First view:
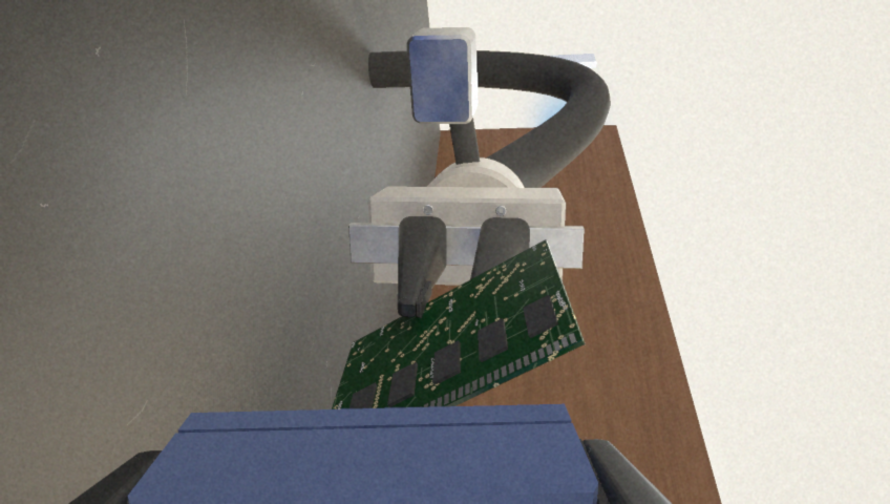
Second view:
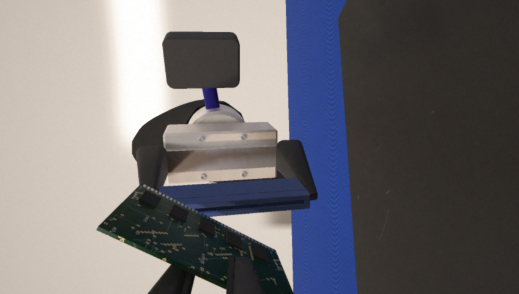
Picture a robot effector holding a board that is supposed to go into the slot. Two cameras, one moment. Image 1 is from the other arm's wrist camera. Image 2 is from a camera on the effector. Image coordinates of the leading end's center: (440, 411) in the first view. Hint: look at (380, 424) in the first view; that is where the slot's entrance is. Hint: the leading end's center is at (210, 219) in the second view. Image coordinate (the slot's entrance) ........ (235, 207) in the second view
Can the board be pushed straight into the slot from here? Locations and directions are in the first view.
No. Swing the board's rear end 2 deg left and 9 deg to the far side, pivoting on its leading end. Twist it 31 deg counterclockwise, as seen from its rear end. Shift the board 14 mm left. Then guide it straight in.
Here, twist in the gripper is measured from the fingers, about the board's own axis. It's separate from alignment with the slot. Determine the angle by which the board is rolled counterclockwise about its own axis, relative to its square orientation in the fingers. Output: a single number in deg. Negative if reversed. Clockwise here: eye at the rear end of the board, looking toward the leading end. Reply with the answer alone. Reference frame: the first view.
-30
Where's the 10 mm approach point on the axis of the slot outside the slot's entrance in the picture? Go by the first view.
(384, 400)
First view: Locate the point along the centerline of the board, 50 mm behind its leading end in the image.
(445, 307)
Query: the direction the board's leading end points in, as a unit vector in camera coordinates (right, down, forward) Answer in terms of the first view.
[-0.02, 0.41, -0.91]
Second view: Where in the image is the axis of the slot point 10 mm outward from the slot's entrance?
(238, 216)
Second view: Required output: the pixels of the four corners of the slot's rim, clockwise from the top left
(163, 211), (302, 200), (302, 204), (164, 215)
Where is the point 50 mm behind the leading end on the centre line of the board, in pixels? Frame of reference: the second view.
(208, 266)
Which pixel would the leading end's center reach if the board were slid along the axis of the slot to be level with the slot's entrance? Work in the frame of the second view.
(210, 212)
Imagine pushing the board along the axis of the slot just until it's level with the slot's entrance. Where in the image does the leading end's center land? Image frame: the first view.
(440, 428)
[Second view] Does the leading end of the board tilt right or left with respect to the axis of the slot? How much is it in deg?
right, 2 deg
